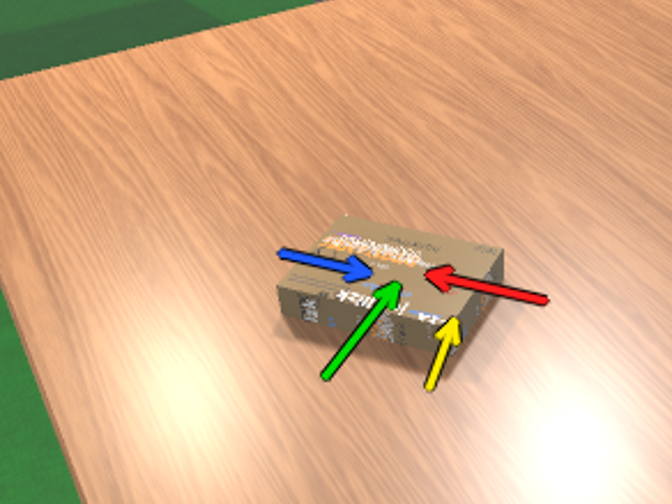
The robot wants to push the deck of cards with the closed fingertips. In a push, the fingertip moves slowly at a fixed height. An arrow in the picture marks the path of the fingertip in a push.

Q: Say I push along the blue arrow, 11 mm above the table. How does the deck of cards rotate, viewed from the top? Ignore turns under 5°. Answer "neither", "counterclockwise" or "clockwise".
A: neither

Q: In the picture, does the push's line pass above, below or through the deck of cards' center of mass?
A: Through it

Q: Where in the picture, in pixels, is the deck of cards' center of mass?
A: (393, 281)

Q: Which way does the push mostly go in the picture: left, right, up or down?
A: right
